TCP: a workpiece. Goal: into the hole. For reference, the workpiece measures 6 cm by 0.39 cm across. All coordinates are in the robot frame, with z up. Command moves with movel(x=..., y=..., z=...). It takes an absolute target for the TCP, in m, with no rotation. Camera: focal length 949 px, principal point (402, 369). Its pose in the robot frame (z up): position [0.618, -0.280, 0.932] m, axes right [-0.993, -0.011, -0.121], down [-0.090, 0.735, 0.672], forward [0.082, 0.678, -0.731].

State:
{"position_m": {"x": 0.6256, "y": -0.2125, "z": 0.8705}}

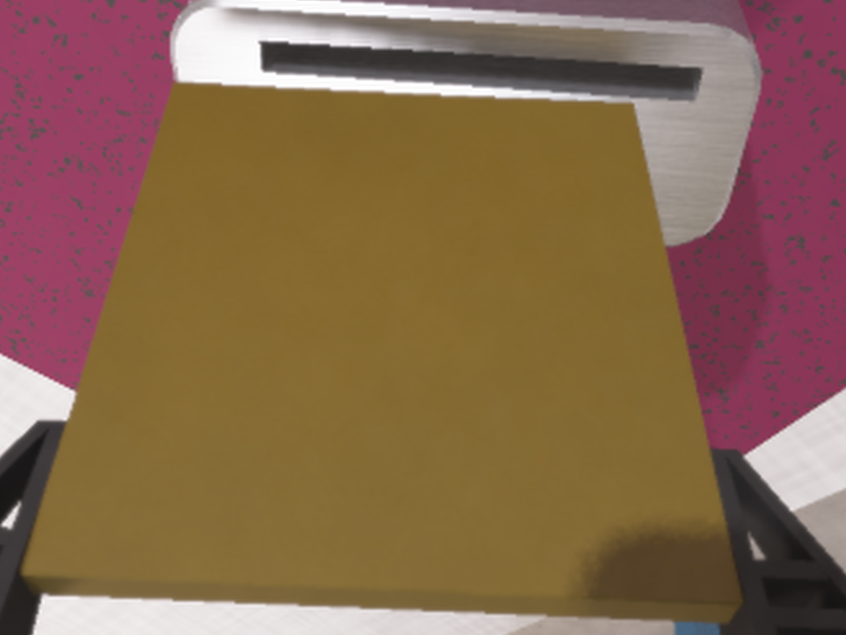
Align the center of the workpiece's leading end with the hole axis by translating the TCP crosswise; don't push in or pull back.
movel(x=0.6168, y=-0.2131, z=0.8705)
